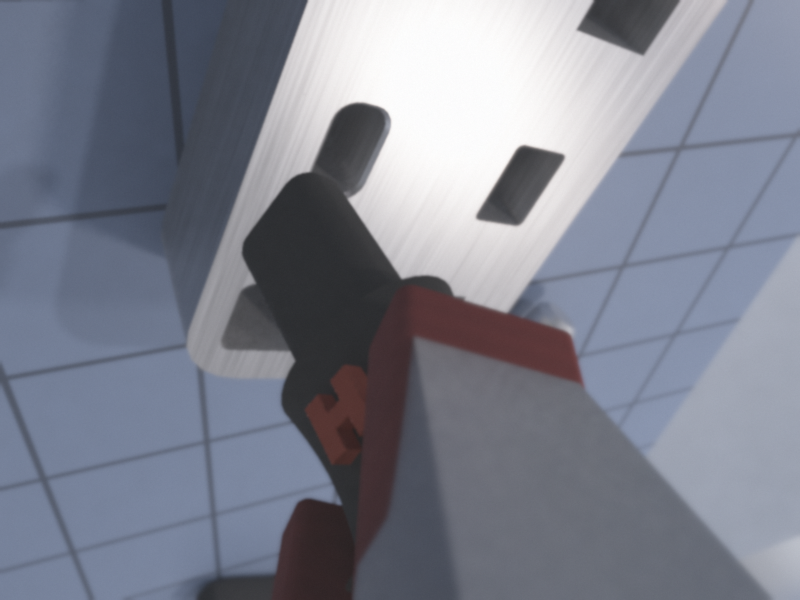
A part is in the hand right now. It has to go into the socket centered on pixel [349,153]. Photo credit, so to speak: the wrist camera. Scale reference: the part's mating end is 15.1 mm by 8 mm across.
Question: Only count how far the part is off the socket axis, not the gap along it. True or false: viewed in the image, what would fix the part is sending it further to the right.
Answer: True

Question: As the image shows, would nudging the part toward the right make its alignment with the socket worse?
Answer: No

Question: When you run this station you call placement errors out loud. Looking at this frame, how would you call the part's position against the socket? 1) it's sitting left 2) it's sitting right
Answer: 1

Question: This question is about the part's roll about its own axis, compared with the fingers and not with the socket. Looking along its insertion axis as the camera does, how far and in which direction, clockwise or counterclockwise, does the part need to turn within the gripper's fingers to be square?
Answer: It needs to turn 20.7° counterclockwise in the fingers.

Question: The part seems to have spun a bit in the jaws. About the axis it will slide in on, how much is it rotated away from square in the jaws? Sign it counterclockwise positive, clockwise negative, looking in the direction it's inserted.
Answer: -20.7°

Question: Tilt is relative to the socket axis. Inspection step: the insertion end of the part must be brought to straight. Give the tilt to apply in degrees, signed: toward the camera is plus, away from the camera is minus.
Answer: -5.2°

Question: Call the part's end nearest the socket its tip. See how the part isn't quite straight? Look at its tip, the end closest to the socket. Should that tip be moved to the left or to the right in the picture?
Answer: Right

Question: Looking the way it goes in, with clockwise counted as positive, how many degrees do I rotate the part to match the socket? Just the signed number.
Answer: -16.0

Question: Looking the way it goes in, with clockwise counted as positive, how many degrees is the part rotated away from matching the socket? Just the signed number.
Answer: +16.0

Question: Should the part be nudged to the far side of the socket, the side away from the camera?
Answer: Yes

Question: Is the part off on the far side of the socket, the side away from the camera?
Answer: No
